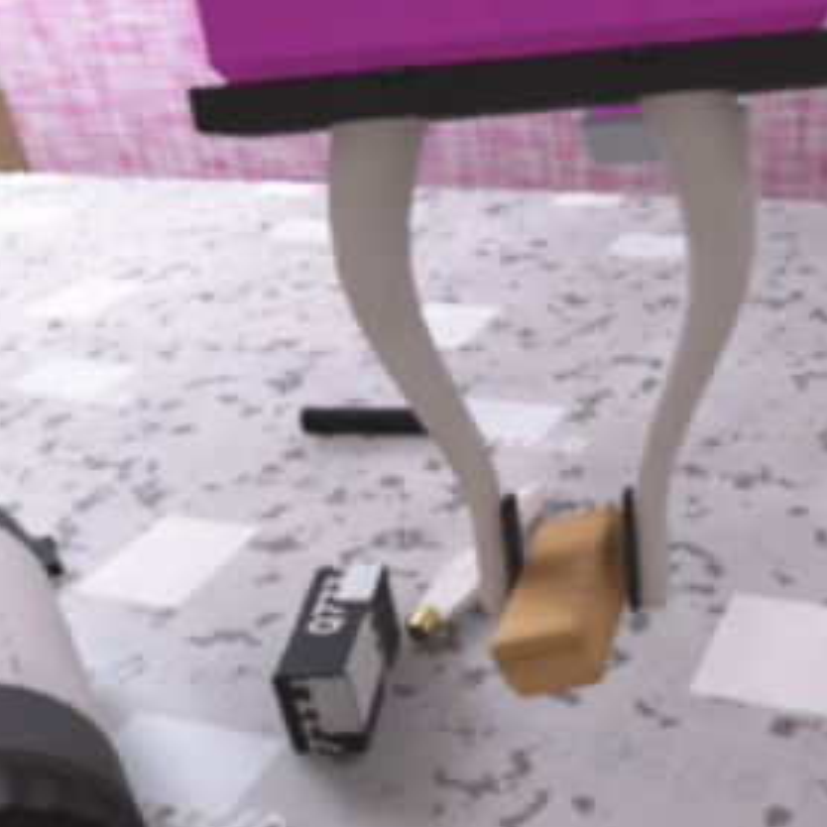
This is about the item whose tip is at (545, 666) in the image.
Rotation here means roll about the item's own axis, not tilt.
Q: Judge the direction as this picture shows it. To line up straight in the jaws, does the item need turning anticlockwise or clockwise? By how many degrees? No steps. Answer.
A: clockwise, 18.7 degrees
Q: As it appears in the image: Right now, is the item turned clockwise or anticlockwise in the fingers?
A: anticlockwise
